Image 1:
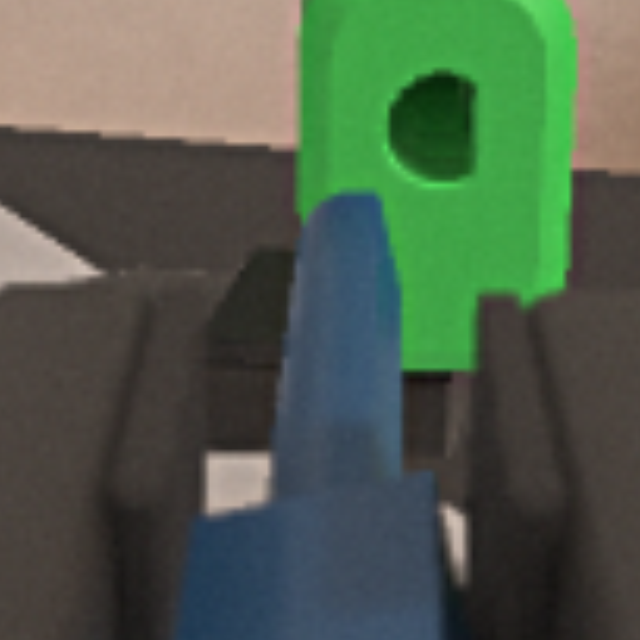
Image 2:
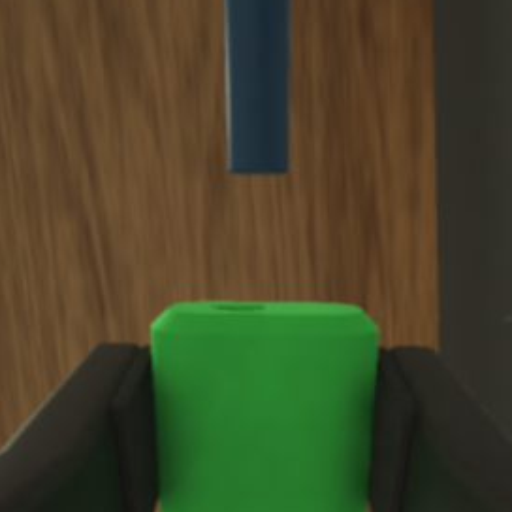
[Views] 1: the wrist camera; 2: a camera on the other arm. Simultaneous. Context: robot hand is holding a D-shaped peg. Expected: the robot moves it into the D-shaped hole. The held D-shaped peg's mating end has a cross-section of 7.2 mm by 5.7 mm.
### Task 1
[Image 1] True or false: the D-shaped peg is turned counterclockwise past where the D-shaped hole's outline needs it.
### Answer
True
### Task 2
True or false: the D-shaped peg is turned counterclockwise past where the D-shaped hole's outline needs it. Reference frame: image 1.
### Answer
True
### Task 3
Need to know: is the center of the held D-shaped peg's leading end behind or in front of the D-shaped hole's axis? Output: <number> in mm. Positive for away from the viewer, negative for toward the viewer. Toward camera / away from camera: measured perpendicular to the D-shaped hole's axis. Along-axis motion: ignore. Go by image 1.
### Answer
2
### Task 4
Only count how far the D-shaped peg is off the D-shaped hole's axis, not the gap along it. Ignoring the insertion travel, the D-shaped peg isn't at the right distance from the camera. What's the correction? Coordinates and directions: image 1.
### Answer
Bring it closer to the camera.
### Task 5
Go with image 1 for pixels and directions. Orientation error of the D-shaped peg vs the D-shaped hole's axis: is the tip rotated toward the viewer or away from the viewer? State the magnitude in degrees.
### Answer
away, 1 degree
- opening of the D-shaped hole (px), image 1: [441, 130]
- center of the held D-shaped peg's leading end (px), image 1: [357, 245]
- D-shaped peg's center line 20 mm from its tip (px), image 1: [351, 369]
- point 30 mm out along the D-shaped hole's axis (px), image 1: [463, 286]
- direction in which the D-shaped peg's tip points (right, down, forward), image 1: [0.01, -0.48, 0.87]
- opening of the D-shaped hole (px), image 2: [240, 307]
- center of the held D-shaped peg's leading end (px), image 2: [258, 173]
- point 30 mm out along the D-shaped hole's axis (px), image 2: [239, 56]
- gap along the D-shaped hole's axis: 16 mm
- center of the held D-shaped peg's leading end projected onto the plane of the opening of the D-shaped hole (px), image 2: [257, 312]
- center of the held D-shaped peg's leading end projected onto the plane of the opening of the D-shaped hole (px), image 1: [356, 165]
